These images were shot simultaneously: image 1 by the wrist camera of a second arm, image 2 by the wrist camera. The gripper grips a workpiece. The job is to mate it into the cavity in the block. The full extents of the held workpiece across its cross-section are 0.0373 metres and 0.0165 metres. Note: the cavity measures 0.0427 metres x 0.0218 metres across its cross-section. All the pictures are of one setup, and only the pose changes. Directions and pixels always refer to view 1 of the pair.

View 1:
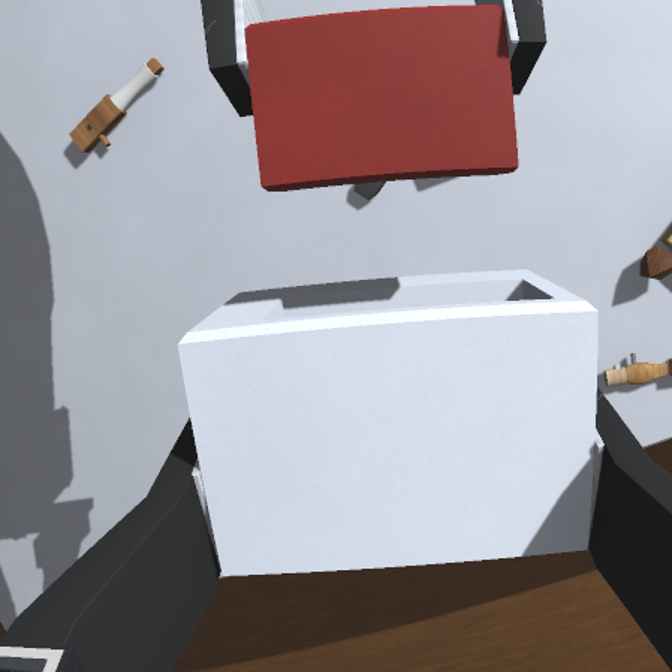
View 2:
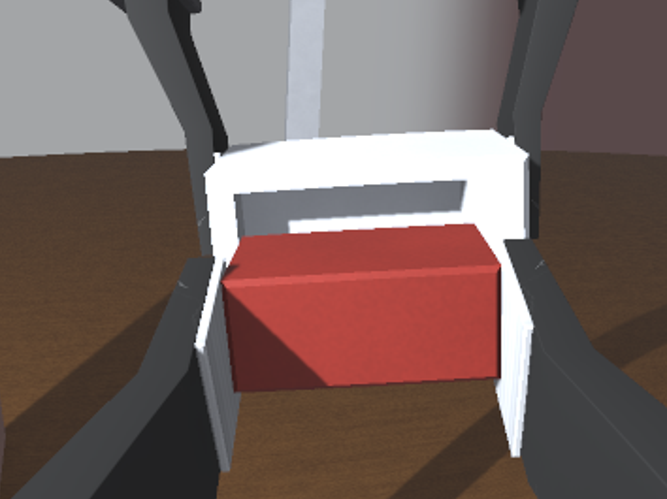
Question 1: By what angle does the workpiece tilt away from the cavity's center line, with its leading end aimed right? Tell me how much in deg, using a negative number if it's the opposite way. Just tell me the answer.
0
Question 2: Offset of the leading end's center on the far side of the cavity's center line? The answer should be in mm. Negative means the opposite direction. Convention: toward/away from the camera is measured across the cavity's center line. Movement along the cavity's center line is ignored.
1
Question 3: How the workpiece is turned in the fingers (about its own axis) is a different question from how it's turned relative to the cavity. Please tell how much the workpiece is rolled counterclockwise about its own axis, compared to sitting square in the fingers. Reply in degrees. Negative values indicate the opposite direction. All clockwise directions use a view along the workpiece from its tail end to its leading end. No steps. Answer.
0
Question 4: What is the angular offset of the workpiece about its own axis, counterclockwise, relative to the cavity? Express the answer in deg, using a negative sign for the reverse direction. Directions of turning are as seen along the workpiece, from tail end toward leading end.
0
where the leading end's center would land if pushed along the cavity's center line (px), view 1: (399, 295)

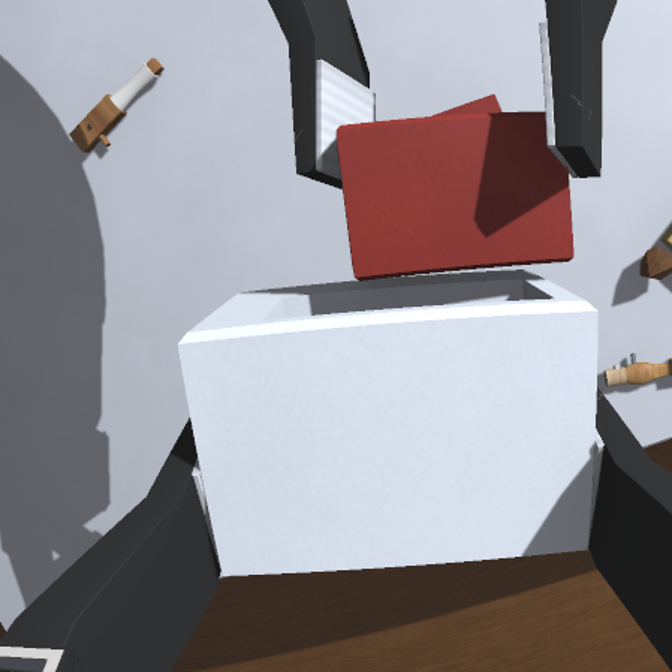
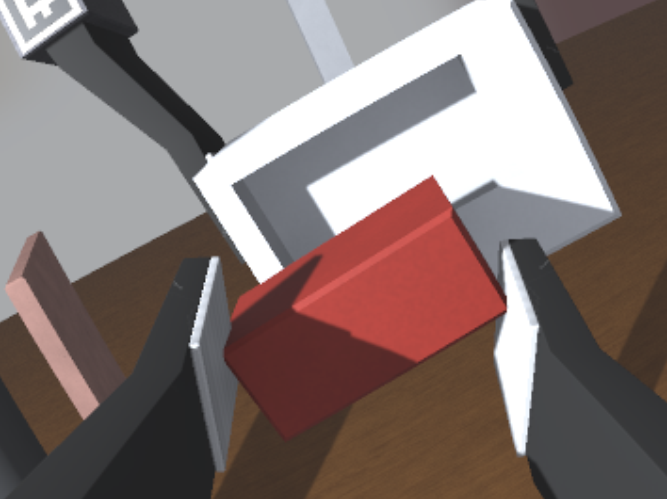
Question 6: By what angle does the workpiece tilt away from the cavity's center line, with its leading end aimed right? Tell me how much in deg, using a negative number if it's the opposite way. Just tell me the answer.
1
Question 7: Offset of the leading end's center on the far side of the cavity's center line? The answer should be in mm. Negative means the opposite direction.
13
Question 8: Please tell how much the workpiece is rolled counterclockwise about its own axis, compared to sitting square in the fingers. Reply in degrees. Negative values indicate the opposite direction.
30
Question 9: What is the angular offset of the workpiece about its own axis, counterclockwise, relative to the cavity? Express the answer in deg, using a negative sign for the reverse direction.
3
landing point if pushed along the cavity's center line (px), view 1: (459, 281)
